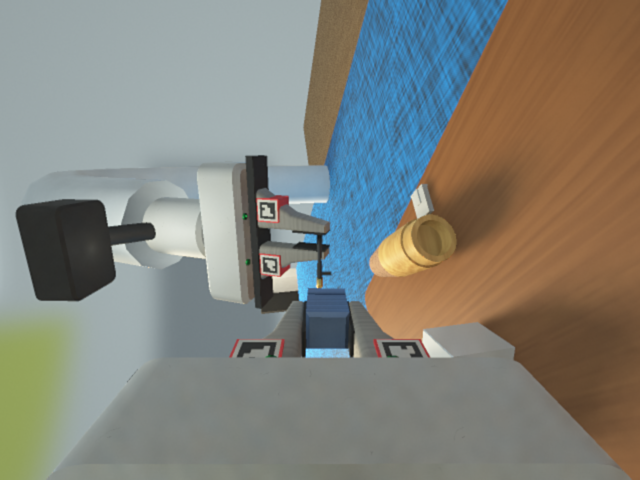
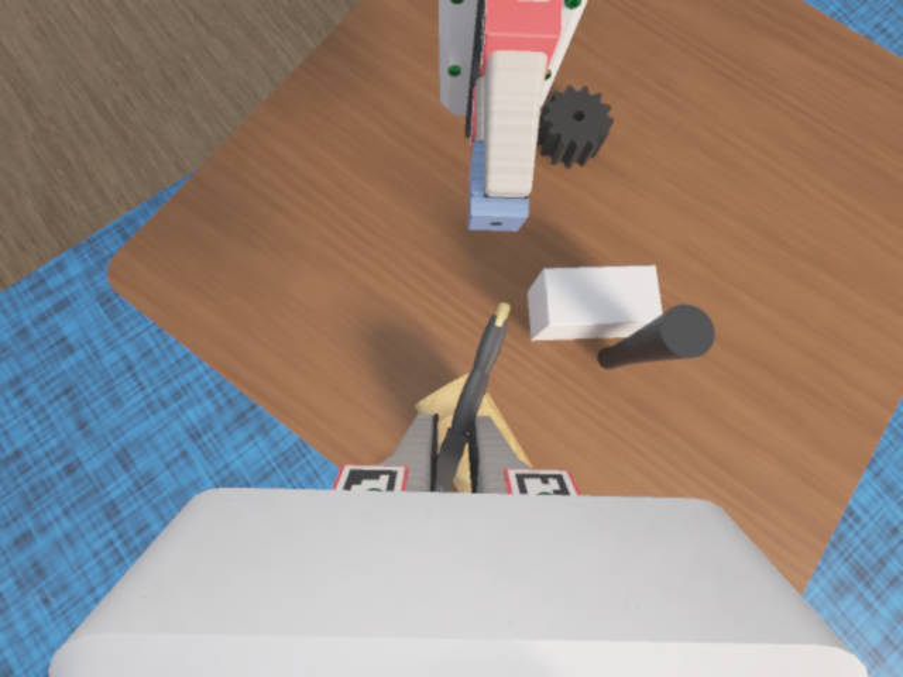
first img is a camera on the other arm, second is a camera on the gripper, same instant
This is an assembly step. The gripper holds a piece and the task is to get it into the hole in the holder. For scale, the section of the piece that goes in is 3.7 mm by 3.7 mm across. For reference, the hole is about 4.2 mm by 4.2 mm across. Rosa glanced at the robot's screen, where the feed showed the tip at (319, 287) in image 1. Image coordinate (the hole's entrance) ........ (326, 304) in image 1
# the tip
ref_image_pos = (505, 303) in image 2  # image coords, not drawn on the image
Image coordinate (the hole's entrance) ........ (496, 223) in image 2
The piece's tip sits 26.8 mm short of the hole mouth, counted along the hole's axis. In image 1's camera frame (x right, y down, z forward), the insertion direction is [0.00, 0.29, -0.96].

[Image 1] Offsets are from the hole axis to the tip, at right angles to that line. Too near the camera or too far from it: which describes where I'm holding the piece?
Too far from it.
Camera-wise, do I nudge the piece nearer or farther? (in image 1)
nearer
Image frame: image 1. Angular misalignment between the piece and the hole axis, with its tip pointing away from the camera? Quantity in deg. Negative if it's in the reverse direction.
18
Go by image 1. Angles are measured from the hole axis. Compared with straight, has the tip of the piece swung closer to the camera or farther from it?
farther
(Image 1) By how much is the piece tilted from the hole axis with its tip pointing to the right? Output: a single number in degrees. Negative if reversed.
-1
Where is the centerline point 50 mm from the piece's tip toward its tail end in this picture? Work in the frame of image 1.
(319, 238)
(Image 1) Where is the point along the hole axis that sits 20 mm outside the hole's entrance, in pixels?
(325, 286)
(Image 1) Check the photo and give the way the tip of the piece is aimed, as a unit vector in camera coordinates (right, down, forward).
[0.00, 0.57, -0.82]
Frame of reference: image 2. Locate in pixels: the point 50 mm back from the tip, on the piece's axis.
(453, 447)
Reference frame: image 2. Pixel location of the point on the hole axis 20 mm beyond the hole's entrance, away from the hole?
(494, 283)
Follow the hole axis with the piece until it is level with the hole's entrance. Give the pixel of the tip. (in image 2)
(508, 221)
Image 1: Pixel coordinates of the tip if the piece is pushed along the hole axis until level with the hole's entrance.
(319, 310)
